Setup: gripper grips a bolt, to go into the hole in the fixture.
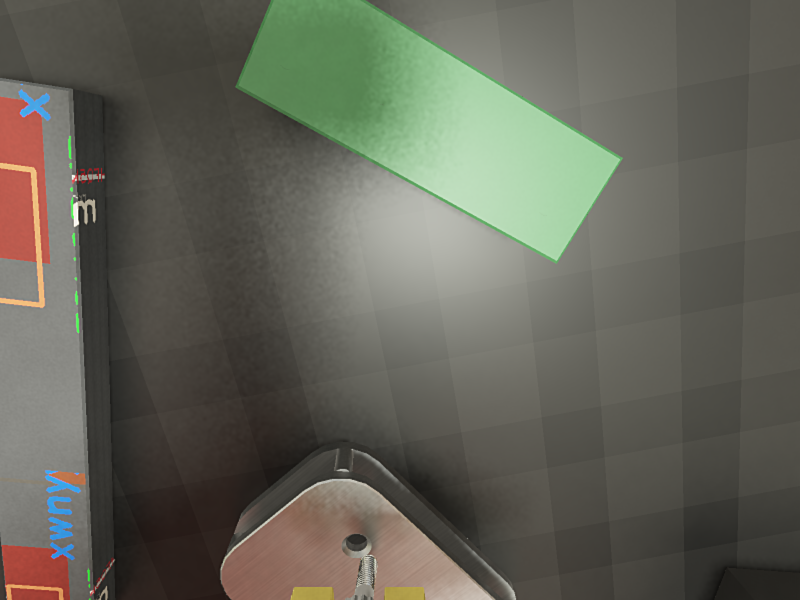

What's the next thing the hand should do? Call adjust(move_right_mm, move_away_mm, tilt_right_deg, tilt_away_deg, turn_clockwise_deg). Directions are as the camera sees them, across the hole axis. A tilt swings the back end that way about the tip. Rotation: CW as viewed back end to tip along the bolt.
adjust(-3.6, -3.0, 5, 10, 0)
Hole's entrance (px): (356, 545)
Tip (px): (368, 562)
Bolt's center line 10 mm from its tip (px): (365, 587)
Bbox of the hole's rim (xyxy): [345, 537, 367, 554]
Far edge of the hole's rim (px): (356, 554)
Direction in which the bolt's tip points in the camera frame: [0.03, -0.10, 0.99]
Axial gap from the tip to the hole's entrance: 2.7 mm
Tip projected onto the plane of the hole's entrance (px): (369, 554)
